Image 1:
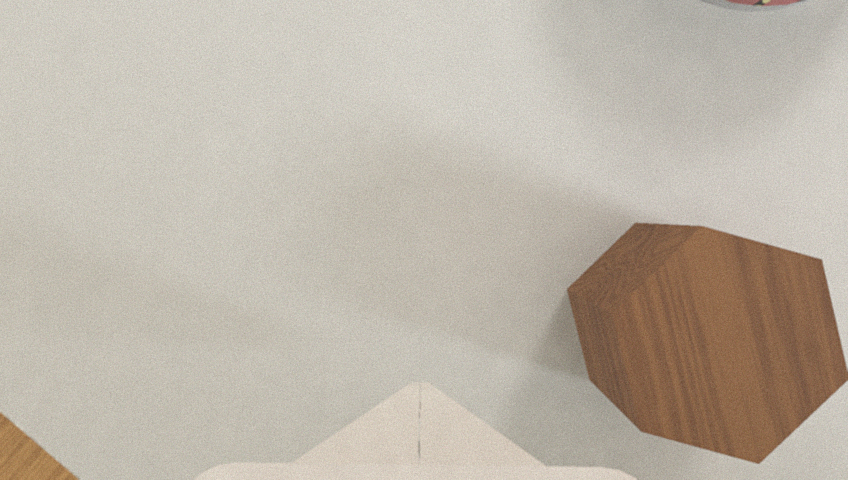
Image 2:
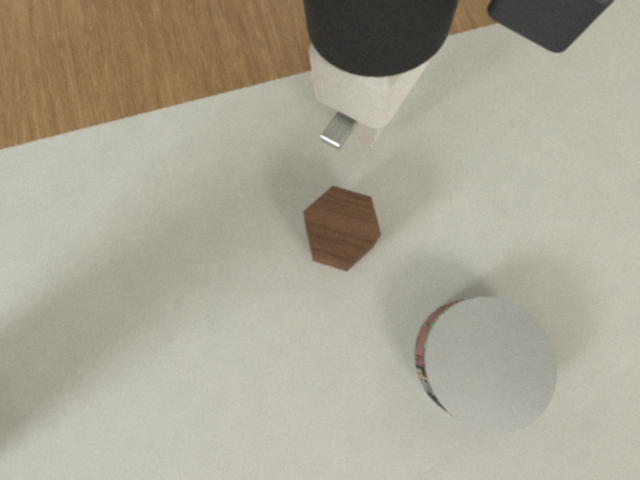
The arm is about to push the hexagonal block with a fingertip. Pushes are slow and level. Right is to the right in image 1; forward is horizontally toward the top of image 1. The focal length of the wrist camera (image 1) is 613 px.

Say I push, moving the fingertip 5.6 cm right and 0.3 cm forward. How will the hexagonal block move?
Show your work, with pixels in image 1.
The push goes from [419, 393] to [634, 383].
In image 1, it goes mostly right.
The center of mass is at [689, 328].
The push's line passes below the center of mass.
Pushing right, below the center of mass, turns it counterclockwise.
Answer: It slides, and turns counterclockwise by about 15° (seen from above).

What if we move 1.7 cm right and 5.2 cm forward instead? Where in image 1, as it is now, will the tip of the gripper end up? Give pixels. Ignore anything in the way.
[485, 195]
